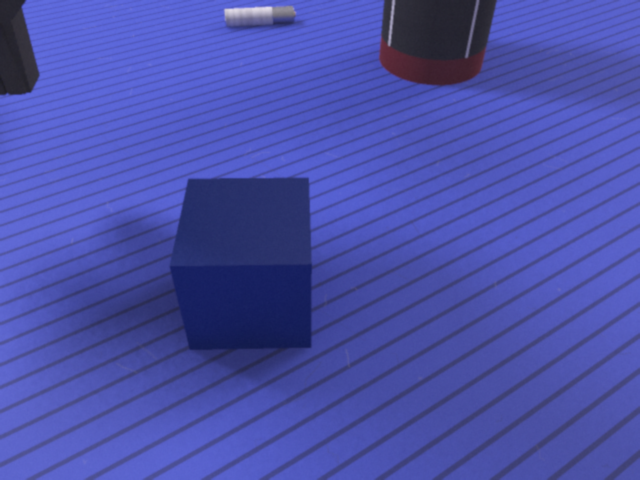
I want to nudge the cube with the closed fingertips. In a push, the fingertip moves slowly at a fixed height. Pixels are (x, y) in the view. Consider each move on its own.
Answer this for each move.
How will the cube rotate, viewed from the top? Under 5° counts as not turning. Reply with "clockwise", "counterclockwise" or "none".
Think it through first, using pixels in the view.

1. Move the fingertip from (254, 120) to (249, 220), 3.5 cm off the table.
Center of mass: (249, 263)
Looking along the push, its line passes 0.1 cm left of the center of mass.
That leaves almost no lever to turn it.
Answer: none

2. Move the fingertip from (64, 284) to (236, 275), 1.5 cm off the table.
Center of mass: (249, 263)
The line of the push goes through the center of mass.
That leaves almost no lever to turn it.
Answer: none
